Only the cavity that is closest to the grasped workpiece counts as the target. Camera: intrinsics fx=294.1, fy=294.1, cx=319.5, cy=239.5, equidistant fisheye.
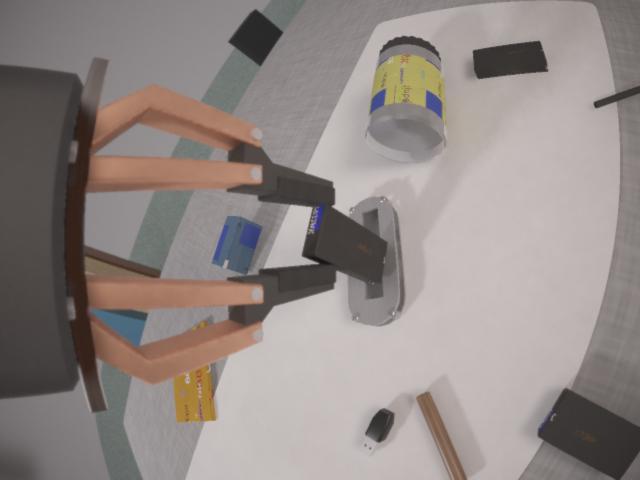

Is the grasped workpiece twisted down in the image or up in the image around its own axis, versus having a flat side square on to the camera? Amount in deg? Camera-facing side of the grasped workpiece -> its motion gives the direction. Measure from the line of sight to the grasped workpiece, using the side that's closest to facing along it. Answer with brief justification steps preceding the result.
Across its tip, its midline runs from [374, 282] to [381, 244]
Square to the camera, that would run from [369, 280] to [387, 245]
So it's rolled about 22° up in the image
So: 22° up
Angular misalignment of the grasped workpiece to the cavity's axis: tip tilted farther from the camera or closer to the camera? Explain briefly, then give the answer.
If it were straight, the grasped workpiece would be seen about 33° from end-on
It's seen about 36° from end-on
Its back end leans 36 - 33 = 3° farther from the camera, so its tip points closer to the camera
So: closer
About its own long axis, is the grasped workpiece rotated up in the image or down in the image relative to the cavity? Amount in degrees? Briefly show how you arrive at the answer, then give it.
Across its tip, its midline runs from [374, 282] to [381, 244]
Matched to the cavity, that would run from [379, 282] to [377, 244]
So it's rolled about 14° down in the image
So: 14° down
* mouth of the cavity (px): [373, 276]
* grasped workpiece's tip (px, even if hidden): [378, 263]
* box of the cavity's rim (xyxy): [364, 252, 383, 299]
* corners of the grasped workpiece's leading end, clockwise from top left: [375, 244], [387, 243], [380, 282], [369, 282]
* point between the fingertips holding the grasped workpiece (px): [324, 235]
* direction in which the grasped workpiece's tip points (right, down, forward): [0.66, 0.33, 0.67]
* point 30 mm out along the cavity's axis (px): [345, 263]
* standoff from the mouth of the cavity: 2.6 mm
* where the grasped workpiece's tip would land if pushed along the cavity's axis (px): [380, 264]
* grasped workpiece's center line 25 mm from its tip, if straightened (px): [355, 251]
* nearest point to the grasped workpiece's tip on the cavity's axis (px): [371, 275]
